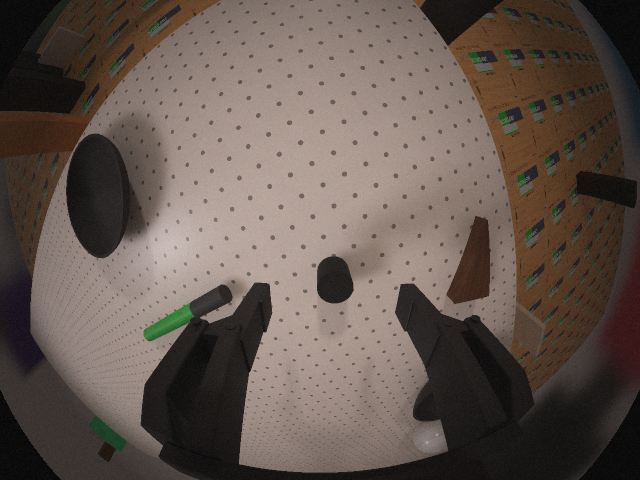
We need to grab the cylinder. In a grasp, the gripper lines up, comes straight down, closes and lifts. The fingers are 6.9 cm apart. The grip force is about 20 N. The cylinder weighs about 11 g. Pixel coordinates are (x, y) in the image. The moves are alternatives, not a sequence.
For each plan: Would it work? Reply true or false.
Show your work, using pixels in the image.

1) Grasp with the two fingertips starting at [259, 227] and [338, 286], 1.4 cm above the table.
Way in: a finger hits the cylinder at [333, 303].
Answer: false

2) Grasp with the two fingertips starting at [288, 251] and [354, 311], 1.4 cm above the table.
Way in: clear.
The fingers overlap it by 1.3 cm from their tips.
Width at the pads: 2.3 cm
Once gripped, the pads press on it head-on.
Weight: about 11 g
Center of mass: [334, 278], 0.6 cm horizontally from the middle of where it's gripped
The pads can hold that.
Answer: true

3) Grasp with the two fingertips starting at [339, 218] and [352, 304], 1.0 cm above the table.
Way in: clear.
The fingers overlap it by 1.7 cm from their tips.
Width at the pads: 2.3 cm
Once gripped, the pads press on it about 10° from head-on.
Weight: about 11 g
Center of mass: [334, 278], 0.8 cm horizontally from the middle of where it's gripped
The pads can hold that.
Answer: true
